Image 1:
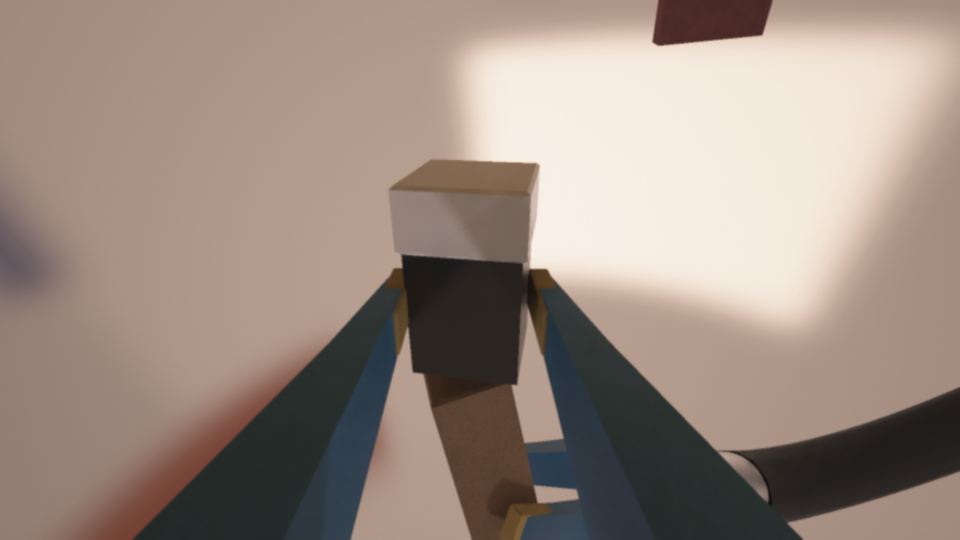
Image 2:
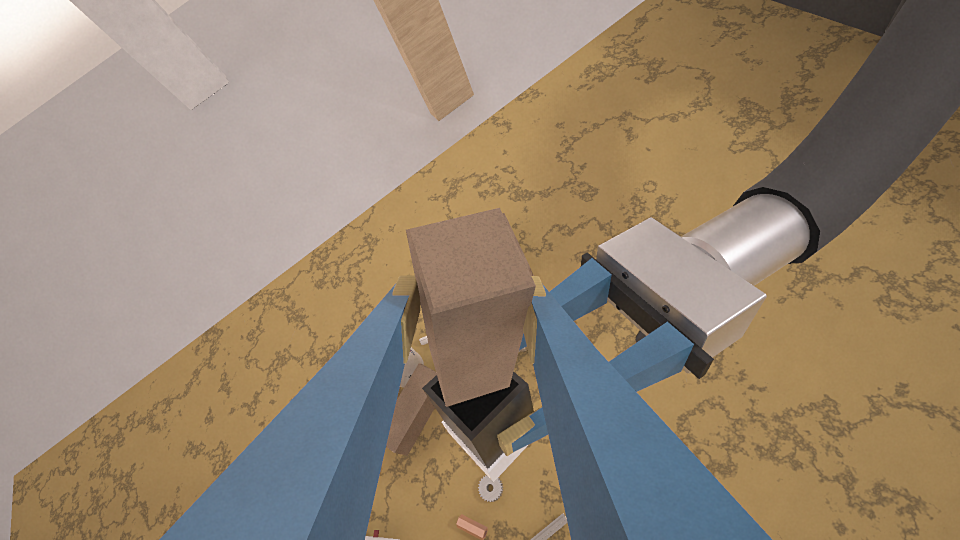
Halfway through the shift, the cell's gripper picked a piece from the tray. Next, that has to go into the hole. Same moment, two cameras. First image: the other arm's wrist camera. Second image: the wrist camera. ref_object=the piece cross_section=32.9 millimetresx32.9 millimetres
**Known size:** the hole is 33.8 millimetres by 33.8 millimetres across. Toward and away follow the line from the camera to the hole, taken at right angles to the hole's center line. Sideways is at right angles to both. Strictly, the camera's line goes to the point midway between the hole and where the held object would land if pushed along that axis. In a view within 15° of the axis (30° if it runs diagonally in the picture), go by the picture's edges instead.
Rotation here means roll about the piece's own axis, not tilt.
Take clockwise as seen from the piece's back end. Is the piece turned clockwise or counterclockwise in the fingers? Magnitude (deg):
counterclockwise, 18 degrees

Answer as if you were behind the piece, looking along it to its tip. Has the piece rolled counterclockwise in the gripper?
yes

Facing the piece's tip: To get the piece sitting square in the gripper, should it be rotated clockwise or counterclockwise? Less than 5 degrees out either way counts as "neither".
counterclockwise

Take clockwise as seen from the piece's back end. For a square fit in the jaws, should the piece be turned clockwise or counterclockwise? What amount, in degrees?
clockwise, 18 degrees

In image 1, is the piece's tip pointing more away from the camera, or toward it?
toward
